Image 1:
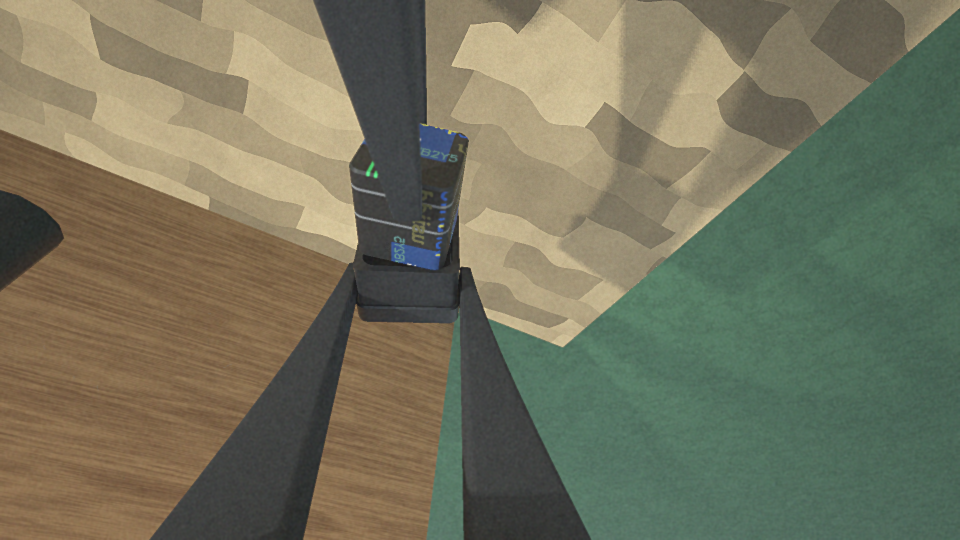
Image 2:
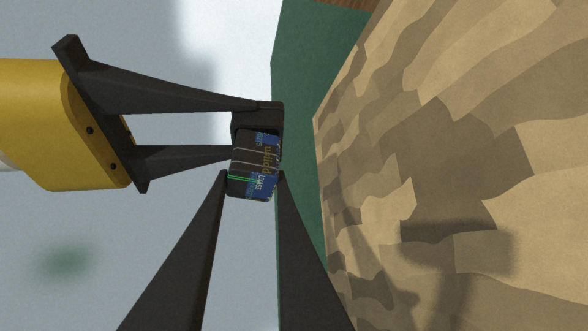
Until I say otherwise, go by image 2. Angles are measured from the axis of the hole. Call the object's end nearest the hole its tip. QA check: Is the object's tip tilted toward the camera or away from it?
The tip is tilted 3° toward the camera.
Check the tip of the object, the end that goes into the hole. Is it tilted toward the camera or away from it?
Toward the camera
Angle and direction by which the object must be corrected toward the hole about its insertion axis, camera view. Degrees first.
11° counterclockwise
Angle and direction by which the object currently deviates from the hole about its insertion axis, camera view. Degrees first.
11° clockwise
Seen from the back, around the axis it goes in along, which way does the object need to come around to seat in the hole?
Counterclockwise
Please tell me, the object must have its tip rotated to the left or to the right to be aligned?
To the left.
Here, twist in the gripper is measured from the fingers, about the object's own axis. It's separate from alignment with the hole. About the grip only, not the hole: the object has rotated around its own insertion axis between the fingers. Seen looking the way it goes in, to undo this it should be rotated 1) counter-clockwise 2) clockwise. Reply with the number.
1
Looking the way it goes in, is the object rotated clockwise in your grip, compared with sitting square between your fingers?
Yes
